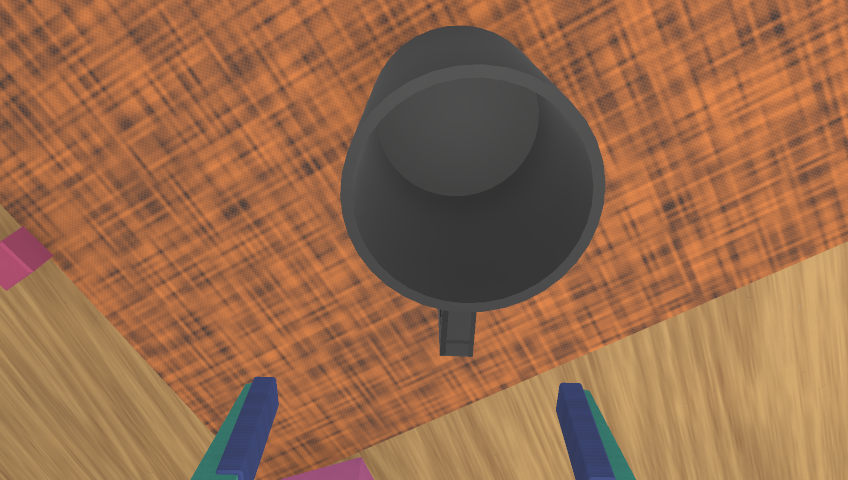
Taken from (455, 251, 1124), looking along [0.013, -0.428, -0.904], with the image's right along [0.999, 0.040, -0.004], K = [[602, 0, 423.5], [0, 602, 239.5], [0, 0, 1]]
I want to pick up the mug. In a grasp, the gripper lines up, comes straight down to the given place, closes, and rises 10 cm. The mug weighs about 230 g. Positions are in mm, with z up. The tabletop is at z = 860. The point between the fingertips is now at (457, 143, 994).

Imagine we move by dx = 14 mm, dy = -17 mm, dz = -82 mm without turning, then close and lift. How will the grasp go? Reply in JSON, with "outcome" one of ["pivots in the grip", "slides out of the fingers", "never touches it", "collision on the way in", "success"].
{"outcome": "success"}

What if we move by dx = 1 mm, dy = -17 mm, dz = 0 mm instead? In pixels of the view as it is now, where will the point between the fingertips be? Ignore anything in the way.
(418, 440)

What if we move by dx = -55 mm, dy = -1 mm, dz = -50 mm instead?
(262, 294)

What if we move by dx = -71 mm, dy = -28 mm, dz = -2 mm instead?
(172, 455)

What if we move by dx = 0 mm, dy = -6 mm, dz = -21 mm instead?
(417, 365)

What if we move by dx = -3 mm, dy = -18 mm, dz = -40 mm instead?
(407, 357)

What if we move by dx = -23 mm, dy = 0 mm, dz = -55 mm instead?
(355, 289)

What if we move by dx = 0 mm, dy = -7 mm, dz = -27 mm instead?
(418, 355)

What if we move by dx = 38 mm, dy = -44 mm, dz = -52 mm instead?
(514, 397)
